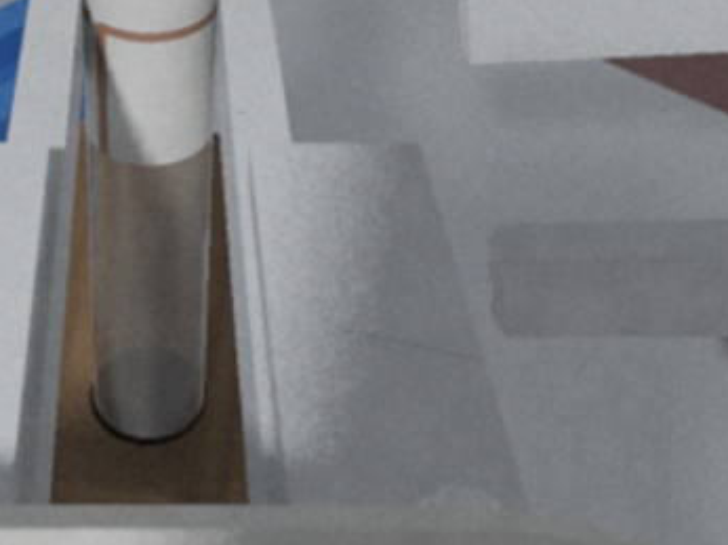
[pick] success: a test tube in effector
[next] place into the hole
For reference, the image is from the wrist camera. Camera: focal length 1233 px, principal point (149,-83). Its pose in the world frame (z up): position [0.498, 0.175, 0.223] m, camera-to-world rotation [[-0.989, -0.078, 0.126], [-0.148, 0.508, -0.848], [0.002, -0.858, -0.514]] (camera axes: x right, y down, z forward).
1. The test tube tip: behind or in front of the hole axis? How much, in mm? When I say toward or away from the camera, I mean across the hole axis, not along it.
In front, 4 mm
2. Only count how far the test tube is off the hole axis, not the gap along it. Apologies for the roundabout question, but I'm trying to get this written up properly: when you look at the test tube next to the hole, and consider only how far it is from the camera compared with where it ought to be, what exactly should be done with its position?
Move it farther from the camera
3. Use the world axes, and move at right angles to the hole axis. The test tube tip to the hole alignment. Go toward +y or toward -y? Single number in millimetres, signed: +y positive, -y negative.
-4
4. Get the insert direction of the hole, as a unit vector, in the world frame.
[0.00, 0.00, -1.00]
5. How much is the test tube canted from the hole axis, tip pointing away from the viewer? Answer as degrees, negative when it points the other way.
-2
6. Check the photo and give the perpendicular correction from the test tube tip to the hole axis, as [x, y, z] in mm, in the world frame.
[0.9, -4.3, 0.0]
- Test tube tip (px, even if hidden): (149,395)
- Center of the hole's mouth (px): (147,394)
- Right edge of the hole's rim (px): (206,394)
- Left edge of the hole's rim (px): (89,394)
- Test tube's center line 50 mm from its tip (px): (149,131)
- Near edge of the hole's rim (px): (147,446)
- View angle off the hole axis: 38°
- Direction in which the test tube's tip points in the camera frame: [0.00, 0.88, 0.48]
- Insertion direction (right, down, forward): [0.00, 0.86, 0.51]
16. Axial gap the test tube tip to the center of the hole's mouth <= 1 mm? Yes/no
No
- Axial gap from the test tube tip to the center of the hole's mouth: 5 mm
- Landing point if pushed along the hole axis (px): (149,419)
